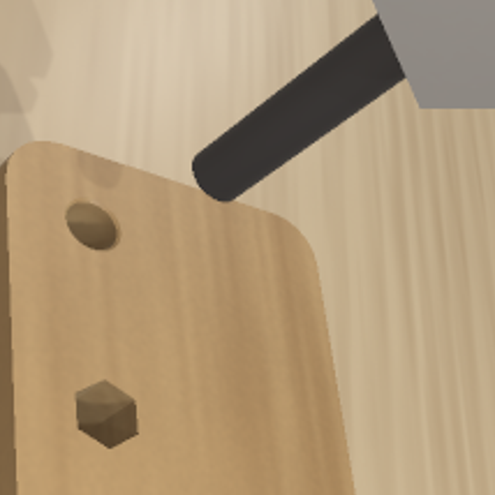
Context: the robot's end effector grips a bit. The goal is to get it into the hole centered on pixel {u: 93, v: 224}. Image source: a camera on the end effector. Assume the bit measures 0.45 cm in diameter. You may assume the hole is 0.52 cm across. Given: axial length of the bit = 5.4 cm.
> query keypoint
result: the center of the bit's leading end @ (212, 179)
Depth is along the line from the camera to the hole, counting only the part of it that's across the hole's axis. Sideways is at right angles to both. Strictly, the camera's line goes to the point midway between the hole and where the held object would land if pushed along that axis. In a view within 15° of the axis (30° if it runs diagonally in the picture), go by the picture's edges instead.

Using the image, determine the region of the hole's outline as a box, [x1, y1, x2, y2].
[67, 200, 118, 248]

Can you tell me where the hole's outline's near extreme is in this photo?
(77, 237)

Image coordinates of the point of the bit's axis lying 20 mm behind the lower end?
(385, 50)

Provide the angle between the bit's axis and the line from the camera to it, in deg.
48°

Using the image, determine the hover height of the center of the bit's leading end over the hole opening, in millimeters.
20.8 mm

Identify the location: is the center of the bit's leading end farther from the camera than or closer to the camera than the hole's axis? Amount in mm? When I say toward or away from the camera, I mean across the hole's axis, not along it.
Closer, 6.6 mm

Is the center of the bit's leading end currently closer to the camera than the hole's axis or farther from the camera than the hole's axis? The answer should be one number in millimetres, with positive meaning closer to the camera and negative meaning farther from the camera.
6.6

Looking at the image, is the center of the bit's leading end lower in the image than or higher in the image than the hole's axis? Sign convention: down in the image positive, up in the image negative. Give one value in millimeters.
3.6

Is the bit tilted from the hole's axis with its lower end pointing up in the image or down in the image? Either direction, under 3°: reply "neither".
neither

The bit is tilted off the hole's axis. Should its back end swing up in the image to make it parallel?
Yes
